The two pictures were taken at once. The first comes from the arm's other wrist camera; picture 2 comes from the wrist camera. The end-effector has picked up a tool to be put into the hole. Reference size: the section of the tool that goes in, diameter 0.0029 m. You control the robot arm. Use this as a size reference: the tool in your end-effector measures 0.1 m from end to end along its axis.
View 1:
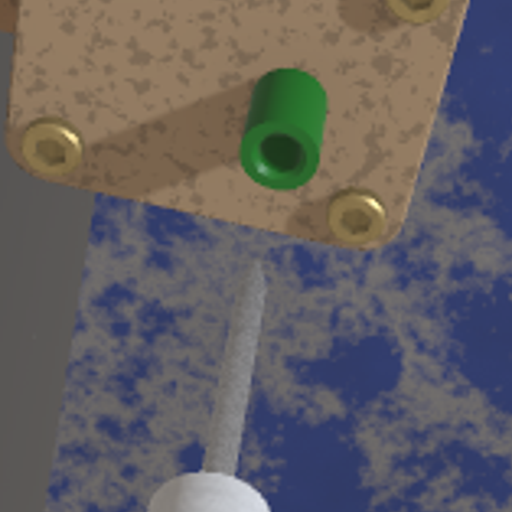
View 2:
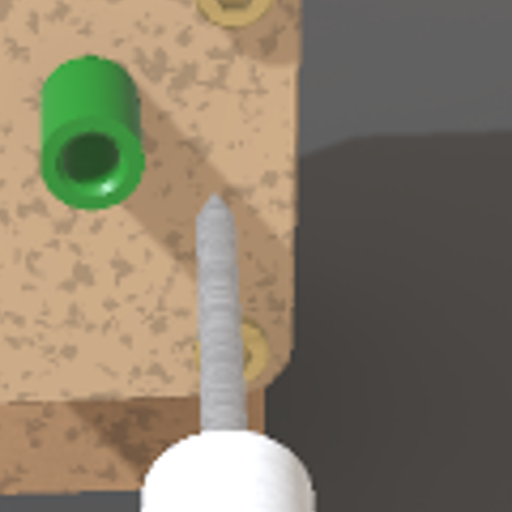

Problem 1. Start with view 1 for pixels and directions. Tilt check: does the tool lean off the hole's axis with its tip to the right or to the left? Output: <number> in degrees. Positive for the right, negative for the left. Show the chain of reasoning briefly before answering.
Tip at (256, 261)
30 mm back along its center line: (222, 447)
If it were straight, that would be at (218, 458)
The difference has a component of 2.4 px to the right
At about 11.52 px/mm, that's 2.4 / 11.52 = 0.2 mm
Its tail end leans asin(0.2 / 30) = 0° that way
So: 0
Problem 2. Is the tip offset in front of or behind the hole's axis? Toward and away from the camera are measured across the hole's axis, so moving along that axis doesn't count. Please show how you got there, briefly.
View 1: tip at (256, 261), hole at (279, 156)
View 2: tip at (214, 195), hole at (92, 163)
Let g be the gap along the axis, d the offset away from view 1's camera, and s the offset to the right in view 1
s ≈ -0.3 mm
In view 1 it looks 11.0 mm out along the axis: 0.53 g + 0.85 d = 11.0
In view 2 it looks 9.2 mm across the axis (right is positive): 1.0 d - 0.03 s = 9.2
Solving: g = 6.0 mm, d = 9.2 mm
So: behind
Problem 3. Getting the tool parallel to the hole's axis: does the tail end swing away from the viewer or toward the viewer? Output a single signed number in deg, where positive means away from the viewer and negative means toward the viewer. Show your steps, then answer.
Tip at (256, 261)
30 mm back along its center line: (222, 447)
If it were straight, that would be at (218, 458)
The difference has a component of 11.8 px toward the viewer
At about 8.4 px/mm, that's 11.8 / 8.4 = 1.4 mm
Its tail end leans asin(1.4 / 30) = 3° that way, so its tip points away from the viewer
So: 3
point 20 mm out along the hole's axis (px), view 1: (257, 270)
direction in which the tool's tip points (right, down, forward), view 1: [0.01, -0.59, 0.81]
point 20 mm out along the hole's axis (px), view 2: (97, 293)
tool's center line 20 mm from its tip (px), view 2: (220, 333)
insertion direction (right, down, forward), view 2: [-0.01, -0.56, 0.83]
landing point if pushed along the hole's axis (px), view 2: (209, 159)
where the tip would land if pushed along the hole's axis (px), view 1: (262, 228)
